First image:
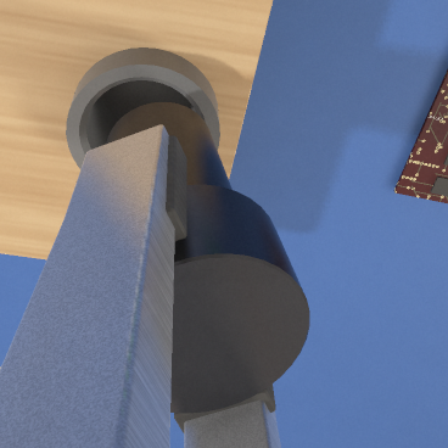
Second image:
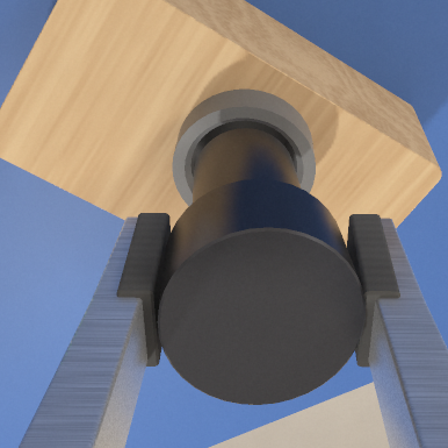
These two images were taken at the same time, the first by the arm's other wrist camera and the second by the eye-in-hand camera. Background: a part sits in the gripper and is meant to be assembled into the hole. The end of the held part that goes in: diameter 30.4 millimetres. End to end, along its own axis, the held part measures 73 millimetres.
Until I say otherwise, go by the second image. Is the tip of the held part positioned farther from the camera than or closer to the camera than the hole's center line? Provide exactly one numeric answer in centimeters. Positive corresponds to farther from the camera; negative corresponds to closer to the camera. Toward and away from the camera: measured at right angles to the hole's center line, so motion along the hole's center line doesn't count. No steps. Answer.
-0.5

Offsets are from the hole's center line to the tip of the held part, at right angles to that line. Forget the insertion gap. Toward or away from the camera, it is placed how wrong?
Too much toward the camera

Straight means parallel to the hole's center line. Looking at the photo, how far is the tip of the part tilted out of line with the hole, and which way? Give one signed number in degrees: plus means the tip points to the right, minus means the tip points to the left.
-4.2°

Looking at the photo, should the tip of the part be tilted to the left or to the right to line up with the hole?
To the right.

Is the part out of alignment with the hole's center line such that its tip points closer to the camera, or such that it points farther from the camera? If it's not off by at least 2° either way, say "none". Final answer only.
farther

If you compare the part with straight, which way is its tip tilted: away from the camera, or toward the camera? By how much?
Away from the camera, 8.4 degrees
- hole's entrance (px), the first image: (143,135)
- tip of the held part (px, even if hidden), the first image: (158,145)
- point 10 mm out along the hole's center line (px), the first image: (141,152)
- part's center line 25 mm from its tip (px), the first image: (171,196)
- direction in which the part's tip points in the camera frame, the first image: [-0.17, -0.47, 0.87]
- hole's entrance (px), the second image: (244,170)
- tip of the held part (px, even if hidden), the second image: (243,172)
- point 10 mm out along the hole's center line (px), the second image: (243,188)
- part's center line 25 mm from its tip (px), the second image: (248,211)
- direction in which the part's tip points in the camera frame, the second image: [-0.09, -0.32, 0.94]
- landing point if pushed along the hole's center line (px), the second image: (244,156)
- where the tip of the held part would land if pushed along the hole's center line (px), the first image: (159,129)

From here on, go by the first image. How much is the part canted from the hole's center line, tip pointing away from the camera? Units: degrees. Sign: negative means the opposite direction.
-0.2
